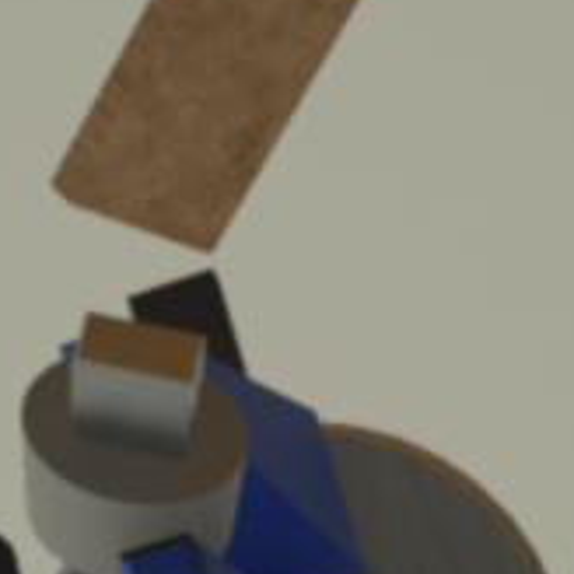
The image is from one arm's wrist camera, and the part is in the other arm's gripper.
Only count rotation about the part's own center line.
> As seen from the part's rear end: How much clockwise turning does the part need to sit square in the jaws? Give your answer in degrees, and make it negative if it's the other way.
28
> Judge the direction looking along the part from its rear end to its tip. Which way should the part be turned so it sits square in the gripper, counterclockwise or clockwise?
Clockwise
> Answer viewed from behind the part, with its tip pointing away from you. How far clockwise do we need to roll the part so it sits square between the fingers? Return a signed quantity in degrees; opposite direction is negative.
28
